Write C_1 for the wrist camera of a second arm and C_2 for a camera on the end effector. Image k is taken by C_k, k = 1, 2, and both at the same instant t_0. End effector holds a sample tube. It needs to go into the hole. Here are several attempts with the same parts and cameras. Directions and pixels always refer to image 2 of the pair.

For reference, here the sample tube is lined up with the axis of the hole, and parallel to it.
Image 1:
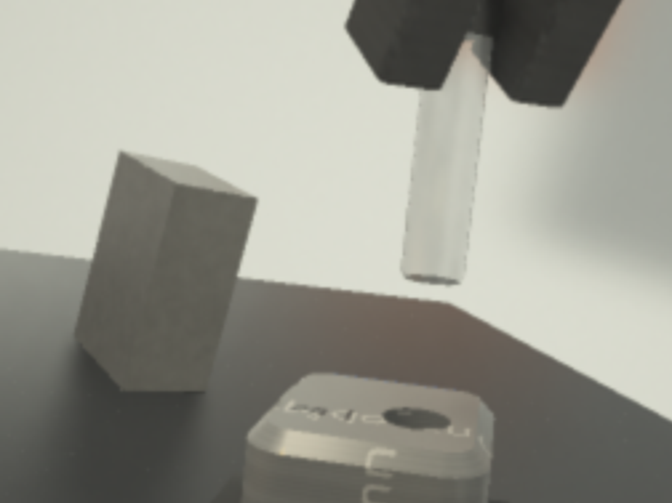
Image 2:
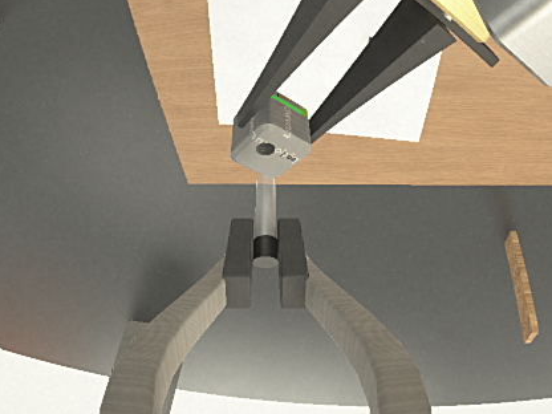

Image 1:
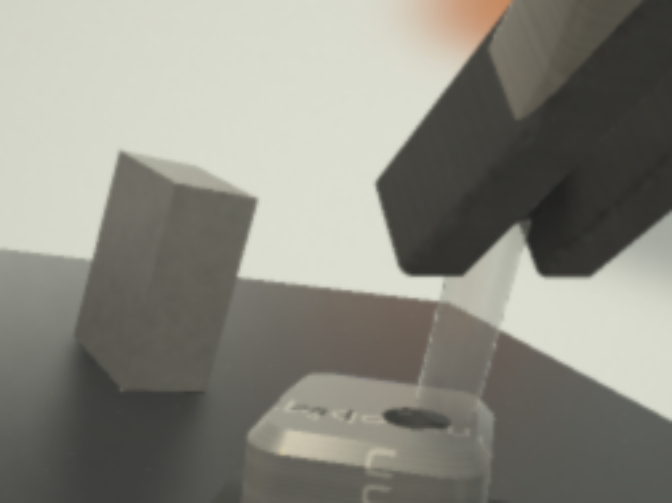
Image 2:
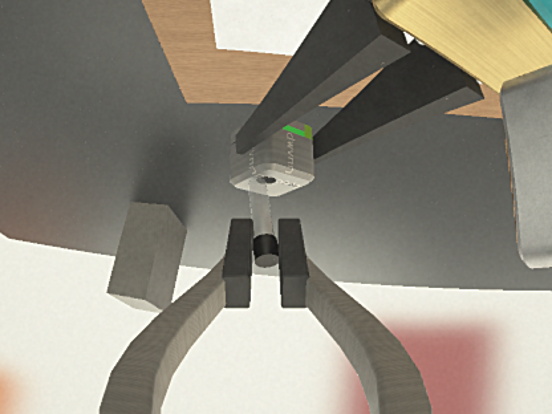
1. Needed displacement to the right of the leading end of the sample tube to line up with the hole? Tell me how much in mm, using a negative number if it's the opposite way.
4.1
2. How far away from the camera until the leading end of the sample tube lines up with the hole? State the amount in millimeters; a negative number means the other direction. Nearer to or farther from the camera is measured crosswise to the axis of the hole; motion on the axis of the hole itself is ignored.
0.4
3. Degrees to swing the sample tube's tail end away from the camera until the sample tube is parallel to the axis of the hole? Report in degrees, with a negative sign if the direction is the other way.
21
